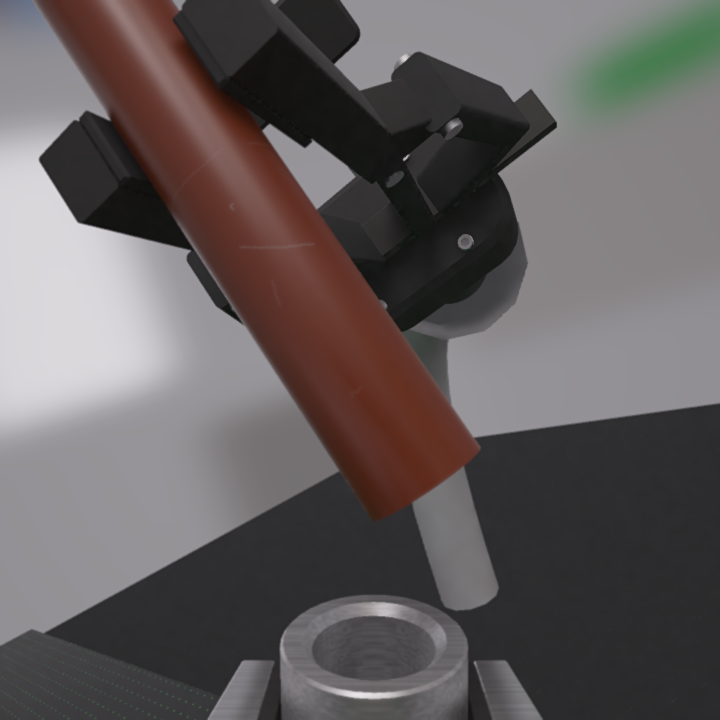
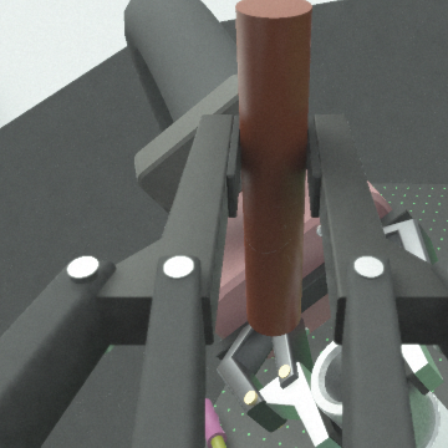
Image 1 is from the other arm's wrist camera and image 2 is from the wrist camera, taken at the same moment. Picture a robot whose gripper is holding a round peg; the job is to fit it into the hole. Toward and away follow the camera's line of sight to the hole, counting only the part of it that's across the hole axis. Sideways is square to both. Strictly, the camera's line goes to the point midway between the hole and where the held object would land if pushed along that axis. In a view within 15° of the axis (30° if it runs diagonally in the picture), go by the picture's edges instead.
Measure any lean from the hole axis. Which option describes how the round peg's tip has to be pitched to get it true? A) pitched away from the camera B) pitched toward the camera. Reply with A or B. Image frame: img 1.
A

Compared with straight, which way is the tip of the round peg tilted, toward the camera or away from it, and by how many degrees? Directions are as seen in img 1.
Toward the camera, 9°

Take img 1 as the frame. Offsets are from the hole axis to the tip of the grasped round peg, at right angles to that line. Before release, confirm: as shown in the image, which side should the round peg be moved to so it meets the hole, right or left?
Left

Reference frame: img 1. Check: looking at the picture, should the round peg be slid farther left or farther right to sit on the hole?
Farther left

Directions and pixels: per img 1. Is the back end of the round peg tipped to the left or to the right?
left

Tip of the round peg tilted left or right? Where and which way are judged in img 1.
Right

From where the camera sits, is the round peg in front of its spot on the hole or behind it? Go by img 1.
in front
